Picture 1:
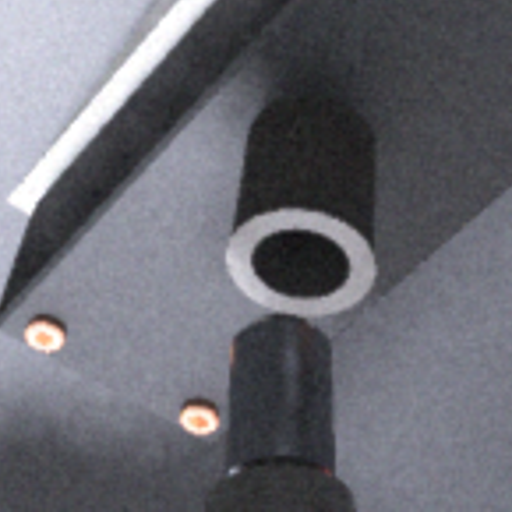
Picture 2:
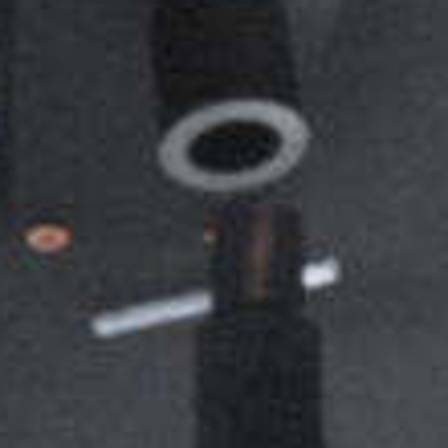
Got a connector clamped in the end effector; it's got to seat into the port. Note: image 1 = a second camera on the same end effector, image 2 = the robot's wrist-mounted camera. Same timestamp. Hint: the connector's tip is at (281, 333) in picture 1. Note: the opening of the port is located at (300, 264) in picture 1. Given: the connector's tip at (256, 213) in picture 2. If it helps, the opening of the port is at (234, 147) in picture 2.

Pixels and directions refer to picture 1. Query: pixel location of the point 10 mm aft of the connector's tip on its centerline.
(280, 451)
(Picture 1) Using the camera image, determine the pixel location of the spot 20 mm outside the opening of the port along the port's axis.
(280, 476)
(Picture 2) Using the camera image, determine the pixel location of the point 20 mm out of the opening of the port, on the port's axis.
(259, 325)
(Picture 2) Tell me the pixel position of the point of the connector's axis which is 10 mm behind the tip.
(257, 302)
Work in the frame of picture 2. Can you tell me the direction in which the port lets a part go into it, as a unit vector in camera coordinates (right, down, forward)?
[-0.12, -0.95, 0.30]
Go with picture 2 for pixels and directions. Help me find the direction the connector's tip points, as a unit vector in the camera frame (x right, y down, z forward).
[0.01, -0.94, 0.34]
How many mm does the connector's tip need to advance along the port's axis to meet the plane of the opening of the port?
7.8 mm
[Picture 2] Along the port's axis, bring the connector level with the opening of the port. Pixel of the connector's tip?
(246, 145)
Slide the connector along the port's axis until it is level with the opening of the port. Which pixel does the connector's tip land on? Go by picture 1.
(288, 259)
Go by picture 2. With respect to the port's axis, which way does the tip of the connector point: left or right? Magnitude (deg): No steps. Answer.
7° right
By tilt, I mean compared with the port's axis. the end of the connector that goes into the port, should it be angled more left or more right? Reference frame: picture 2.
left
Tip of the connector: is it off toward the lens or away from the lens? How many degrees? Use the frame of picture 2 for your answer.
Away from the lens, 3°
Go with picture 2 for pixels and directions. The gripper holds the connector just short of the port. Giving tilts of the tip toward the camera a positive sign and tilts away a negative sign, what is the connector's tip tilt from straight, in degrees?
-3°
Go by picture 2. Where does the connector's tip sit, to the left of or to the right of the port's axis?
right
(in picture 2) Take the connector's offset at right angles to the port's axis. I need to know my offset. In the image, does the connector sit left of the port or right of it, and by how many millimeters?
Right of it, 1.3 mm
